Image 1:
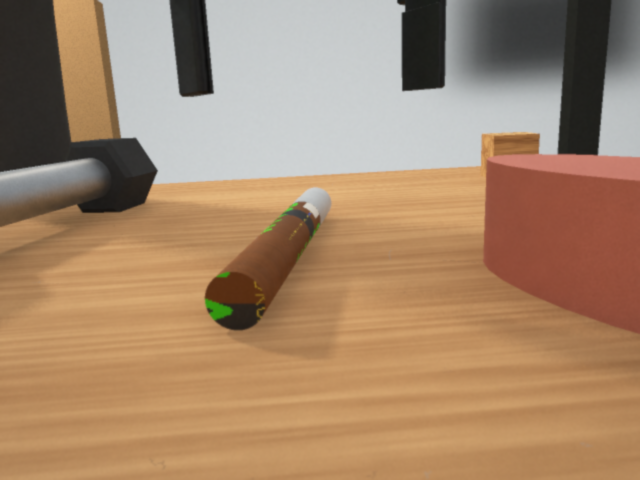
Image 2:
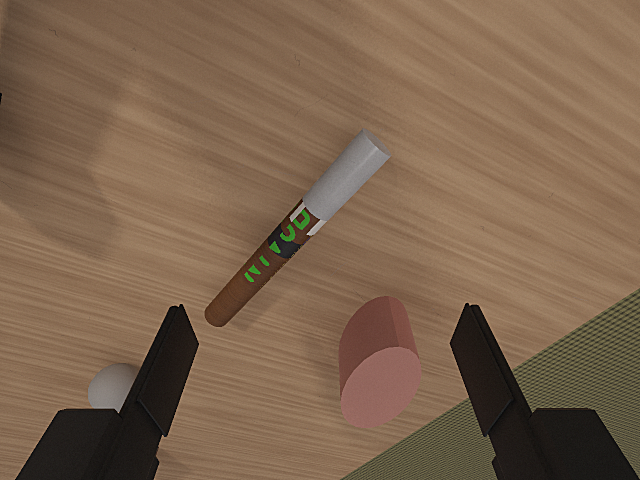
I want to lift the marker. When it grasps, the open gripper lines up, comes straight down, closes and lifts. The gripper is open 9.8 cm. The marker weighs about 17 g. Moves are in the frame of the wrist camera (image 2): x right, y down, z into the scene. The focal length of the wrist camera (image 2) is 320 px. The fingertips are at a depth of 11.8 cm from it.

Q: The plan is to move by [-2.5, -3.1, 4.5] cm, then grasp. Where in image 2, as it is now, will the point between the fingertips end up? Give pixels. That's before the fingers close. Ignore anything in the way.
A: [274, 240]

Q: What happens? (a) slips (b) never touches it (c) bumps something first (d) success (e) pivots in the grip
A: d

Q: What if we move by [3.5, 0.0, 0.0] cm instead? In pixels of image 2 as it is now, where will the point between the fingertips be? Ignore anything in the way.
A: [419, 325]

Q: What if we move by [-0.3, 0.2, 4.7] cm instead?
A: [316, 303]

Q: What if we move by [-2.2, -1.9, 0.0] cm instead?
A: [265, 273]

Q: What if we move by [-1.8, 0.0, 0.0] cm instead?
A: [274, 324]
